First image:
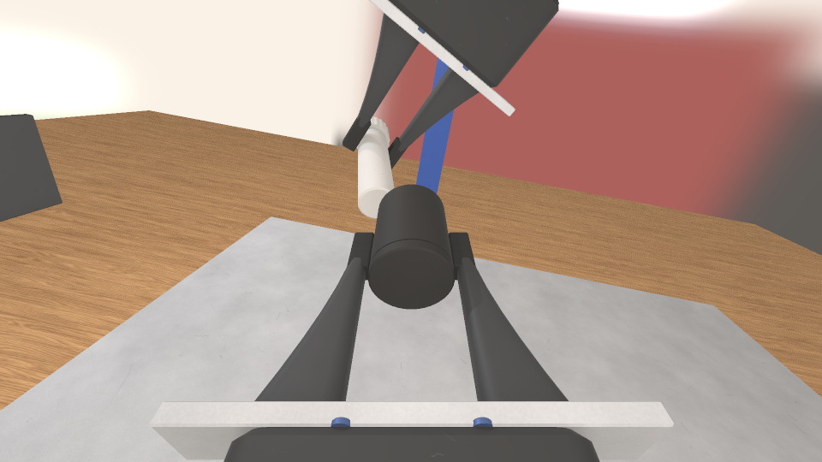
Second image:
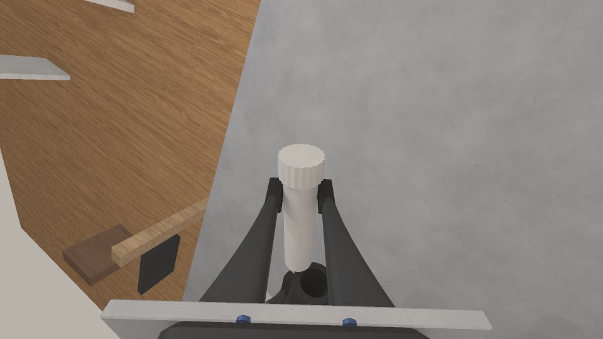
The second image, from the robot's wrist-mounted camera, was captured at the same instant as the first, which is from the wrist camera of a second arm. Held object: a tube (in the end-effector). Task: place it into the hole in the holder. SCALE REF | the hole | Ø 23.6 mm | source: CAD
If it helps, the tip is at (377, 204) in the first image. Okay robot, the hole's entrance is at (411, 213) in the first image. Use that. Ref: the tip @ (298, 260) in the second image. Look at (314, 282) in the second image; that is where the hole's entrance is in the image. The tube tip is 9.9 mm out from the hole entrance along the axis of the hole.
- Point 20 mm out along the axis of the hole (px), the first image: (411, 195)
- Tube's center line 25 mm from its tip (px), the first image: (375, 180)
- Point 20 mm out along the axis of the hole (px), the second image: (320, 267)
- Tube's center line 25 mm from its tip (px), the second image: (298, 239)
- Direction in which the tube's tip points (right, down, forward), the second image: [-0.03, 0.83, 0.56]
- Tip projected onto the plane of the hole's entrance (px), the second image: (296, 267)
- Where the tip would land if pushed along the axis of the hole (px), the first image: (375, 214)
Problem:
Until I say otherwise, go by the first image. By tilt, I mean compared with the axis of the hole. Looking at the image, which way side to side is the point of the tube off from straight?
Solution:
Right
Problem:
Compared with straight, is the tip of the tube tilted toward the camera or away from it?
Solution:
The tip is tilted 3° away from the camera.
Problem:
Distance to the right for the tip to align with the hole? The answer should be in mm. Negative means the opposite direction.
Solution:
+18.6
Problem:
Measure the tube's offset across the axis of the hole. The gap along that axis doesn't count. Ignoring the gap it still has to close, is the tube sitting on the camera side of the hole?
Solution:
No
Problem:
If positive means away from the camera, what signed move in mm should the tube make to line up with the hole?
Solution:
-2.0 mm
